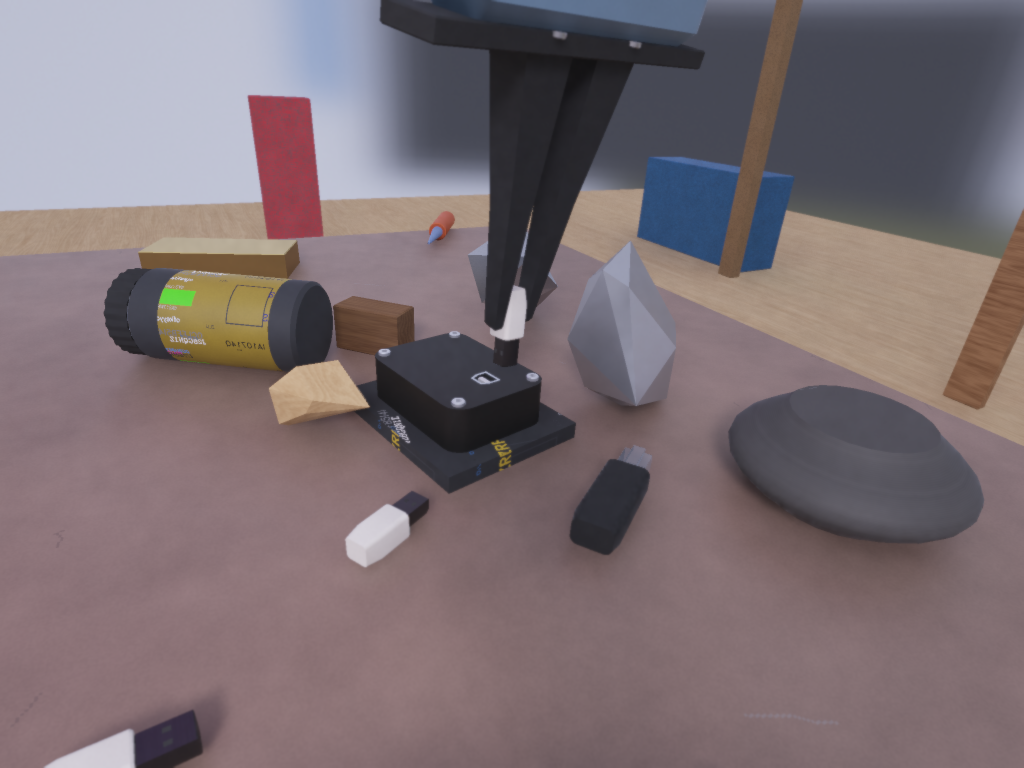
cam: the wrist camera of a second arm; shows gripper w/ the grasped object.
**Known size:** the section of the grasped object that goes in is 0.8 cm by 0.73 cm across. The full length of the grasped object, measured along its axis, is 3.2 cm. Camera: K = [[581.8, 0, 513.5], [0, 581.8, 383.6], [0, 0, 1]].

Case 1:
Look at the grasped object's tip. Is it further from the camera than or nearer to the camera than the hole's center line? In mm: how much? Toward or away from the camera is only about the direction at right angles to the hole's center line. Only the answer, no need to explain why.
9.7 mm nearer
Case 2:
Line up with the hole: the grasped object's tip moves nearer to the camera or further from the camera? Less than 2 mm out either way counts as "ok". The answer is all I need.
further
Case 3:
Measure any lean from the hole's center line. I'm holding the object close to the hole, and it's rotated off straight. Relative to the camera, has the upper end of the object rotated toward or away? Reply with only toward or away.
away
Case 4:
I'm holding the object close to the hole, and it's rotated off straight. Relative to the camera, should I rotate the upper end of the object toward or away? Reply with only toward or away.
toward
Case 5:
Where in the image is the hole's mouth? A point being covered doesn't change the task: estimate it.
[484, 378]
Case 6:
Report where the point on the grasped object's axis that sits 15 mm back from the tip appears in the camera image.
[507, 328]
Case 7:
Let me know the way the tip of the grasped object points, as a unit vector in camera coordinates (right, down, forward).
[-0.09, 0.93, 0.36]
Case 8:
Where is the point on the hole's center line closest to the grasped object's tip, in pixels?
[485, 353]
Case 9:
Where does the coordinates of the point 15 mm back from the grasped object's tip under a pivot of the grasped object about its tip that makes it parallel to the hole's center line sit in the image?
[505, 329]
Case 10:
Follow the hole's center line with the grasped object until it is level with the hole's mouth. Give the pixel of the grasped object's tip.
[502, 389]
